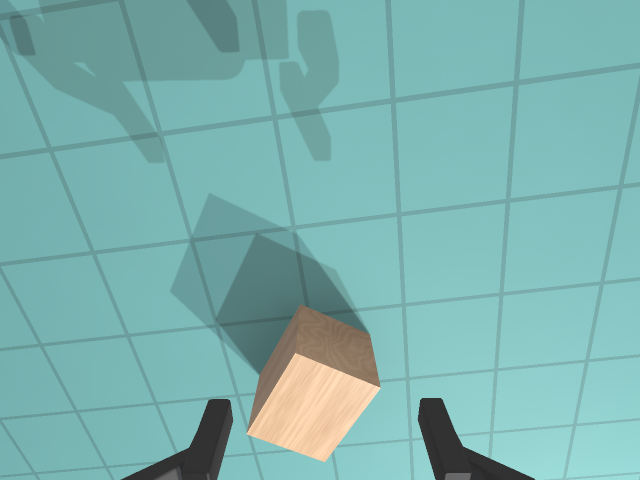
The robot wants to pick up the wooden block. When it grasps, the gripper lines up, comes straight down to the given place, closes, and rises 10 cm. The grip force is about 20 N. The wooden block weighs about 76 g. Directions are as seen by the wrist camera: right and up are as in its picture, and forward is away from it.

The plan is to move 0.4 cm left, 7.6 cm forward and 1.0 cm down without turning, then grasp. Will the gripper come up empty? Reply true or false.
false

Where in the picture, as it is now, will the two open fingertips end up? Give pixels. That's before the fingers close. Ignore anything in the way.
(257, 364) and (375, 363)

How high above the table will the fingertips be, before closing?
1.3 cm

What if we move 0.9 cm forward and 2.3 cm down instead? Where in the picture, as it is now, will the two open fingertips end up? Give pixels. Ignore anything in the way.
(237, 456) and (412, 455)

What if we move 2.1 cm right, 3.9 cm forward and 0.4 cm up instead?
(294, 364) and (438, 363)

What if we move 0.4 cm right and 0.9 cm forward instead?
(247, 399) and (422, 398)

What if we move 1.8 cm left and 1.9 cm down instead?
(184, 460) and (370, 460)
